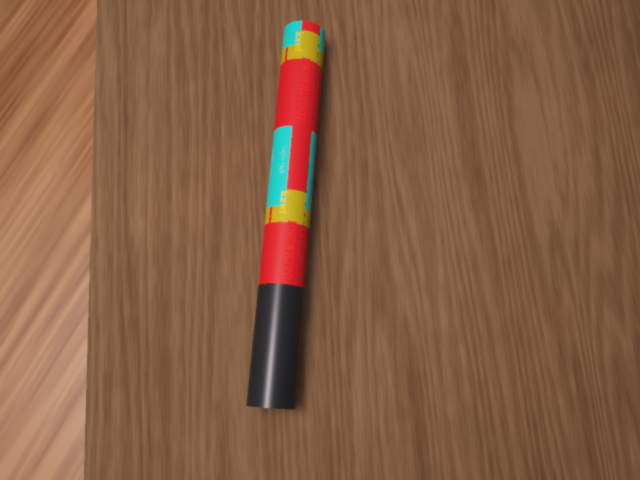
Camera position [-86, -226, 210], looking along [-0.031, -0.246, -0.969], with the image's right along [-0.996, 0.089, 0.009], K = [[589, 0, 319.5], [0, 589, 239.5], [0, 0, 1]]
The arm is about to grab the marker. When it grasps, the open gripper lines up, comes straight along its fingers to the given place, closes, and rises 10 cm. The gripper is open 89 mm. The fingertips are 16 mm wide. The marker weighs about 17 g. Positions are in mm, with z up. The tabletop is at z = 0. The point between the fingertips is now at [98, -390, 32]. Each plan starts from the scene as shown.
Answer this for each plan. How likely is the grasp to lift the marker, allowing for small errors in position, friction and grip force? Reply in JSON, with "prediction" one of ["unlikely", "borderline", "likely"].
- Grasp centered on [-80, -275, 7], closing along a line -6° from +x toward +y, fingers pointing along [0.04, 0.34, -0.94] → {"prediction": "likely"}
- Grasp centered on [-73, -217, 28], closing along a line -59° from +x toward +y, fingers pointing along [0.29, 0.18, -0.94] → {"prediction": "unlikely"}
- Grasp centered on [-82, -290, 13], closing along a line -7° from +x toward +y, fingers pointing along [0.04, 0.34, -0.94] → {"prediction": "borderline"}
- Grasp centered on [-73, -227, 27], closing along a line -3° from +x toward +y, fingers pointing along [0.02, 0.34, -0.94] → {"prediction": "unlikely"}
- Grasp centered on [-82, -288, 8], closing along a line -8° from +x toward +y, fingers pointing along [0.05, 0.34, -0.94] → {"prediction": "likely"}
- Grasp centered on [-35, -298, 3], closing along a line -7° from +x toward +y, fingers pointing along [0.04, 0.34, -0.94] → {"prediction": "unlikely"}
